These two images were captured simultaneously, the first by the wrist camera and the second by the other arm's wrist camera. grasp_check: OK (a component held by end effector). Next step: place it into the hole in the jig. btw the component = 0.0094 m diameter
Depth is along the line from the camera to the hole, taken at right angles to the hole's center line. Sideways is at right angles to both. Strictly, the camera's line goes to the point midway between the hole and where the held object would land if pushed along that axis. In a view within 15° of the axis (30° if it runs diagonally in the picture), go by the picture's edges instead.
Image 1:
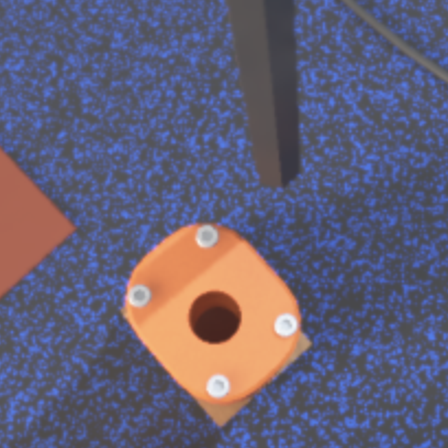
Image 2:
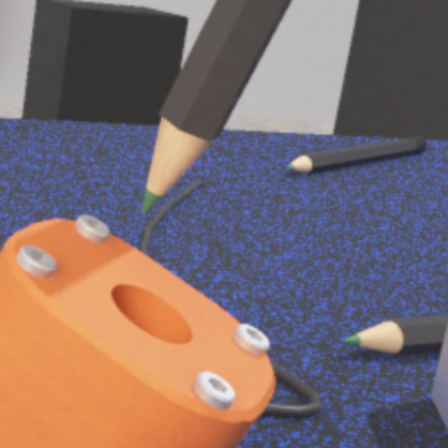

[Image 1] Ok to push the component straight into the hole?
No. Tilt the component's back end 3° to the right and 2° toward the bottom of the picture, pivoting on its leading end. Shift the component 13 mm to the left and 27 mm toward the bottom of the picture. Then push it straight in.
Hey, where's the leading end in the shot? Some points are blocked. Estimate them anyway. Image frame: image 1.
(279, 184)
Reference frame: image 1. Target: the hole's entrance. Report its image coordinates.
(214, 317)
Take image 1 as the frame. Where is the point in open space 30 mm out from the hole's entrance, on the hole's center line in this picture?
(211, 302)
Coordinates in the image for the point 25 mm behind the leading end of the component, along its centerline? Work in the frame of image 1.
(275, 151)
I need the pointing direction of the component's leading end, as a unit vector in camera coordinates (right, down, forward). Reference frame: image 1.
[0.06, 0.24, 0.97]
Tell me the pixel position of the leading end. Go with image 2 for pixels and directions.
(144, 211)
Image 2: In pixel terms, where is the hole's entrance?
(151, 313)
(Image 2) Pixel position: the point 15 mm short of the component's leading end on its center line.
(191, 122)
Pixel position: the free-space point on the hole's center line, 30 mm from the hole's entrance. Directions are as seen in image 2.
(292, 99)
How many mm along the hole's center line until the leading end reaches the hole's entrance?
0 mm
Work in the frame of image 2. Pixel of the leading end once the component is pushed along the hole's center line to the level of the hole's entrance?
(143, 212)
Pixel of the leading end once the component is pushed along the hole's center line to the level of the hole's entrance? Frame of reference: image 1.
(279, 184)
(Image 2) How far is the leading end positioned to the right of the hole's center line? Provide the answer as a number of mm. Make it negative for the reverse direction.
-8
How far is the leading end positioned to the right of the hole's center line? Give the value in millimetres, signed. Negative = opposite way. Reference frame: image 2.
-8
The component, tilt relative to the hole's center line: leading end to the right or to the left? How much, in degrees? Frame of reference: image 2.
4° right
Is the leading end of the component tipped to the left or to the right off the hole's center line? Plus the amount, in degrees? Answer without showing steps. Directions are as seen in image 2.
4° right
